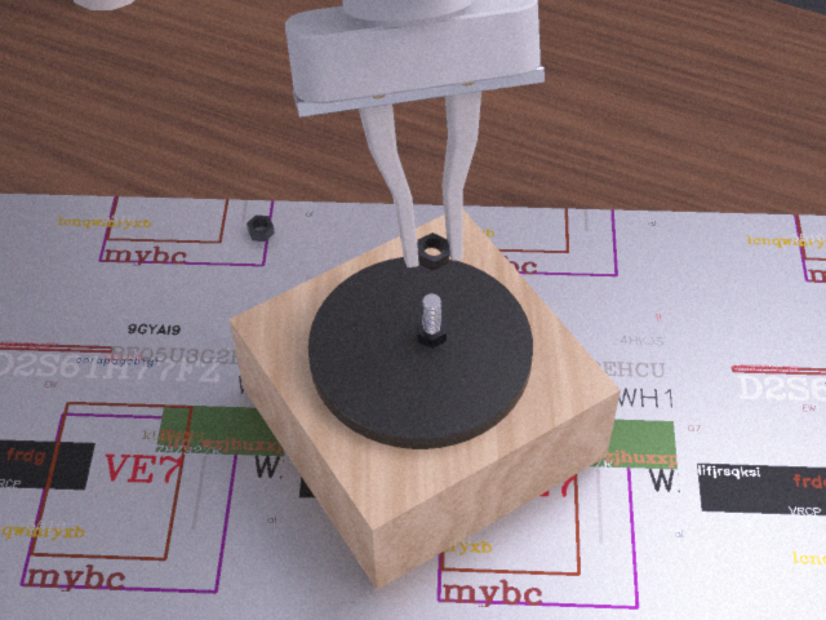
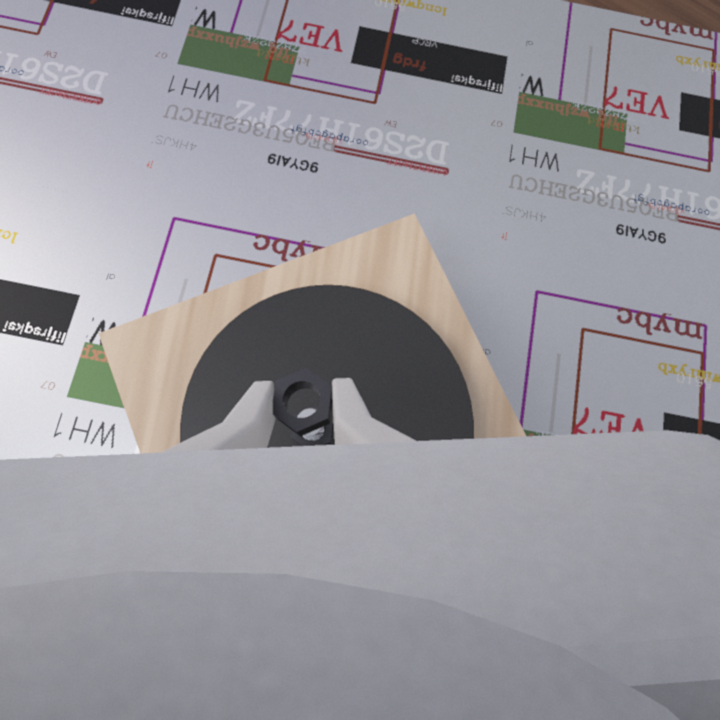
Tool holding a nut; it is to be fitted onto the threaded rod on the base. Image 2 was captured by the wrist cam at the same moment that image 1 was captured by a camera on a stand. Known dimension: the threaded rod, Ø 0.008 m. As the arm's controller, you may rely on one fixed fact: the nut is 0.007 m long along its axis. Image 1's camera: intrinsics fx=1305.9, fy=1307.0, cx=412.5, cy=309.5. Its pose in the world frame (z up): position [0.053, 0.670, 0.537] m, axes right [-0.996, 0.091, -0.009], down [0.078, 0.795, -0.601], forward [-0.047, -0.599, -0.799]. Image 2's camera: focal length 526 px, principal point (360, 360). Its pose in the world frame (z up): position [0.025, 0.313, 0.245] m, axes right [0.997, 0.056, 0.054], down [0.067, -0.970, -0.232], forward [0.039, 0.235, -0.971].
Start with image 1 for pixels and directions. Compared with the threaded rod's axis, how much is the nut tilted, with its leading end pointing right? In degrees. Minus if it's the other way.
-5
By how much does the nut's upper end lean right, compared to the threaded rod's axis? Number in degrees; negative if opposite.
+5
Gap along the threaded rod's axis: 0.030 m
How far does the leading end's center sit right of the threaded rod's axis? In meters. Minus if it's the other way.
0.000
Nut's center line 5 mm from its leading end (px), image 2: (302, 401)
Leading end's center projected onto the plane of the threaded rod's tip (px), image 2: (310, 421)
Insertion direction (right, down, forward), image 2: [-0.05, 0.23, 0.97]
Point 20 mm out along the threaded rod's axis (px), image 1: (431, 271)
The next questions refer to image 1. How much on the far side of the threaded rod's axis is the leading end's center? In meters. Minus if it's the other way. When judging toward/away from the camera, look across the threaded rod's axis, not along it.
0.000
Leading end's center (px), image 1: (432, 256)
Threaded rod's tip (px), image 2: (310, 421)
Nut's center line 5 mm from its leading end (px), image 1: (433, 249)
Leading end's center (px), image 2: (305, 406)
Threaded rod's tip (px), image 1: (431, 300)
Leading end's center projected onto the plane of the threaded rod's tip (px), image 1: (431, 300)
